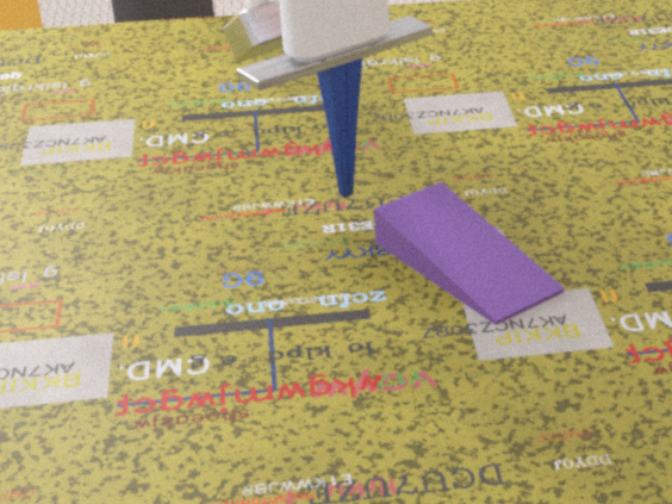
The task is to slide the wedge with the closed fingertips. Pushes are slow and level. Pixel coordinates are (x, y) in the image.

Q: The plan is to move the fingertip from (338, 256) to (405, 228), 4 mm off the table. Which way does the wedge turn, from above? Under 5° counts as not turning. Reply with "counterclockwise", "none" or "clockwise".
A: clockwise
